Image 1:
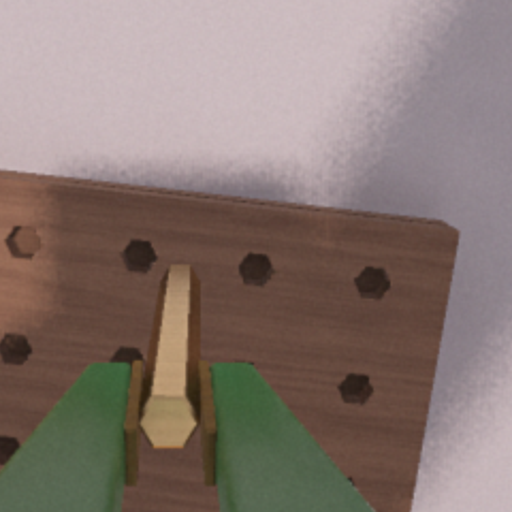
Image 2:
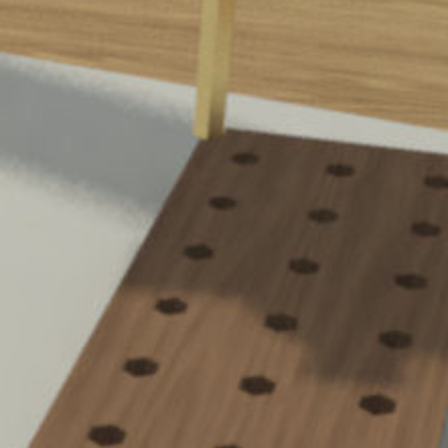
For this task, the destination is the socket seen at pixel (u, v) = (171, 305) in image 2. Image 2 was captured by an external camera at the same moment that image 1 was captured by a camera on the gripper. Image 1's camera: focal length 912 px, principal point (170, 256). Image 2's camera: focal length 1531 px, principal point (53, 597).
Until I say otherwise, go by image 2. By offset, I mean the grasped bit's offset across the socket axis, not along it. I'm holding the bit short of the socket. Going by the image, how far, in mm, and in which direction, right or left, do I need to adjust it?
7 mm, left
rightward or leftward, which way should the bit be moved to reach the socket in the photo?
leftward
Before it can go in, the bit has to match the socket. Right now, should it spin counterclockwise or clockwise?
clockwise
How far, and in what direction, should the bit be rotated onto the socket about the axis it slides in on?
6 degrees clockwise
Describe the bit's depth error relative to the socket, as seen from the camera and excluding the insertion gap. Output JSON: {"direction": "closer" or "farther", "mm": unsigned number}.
{"direction": "farther", "mm": 36}
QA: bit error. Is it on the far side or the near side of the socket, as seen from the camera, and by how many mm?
Far side, 36 mm
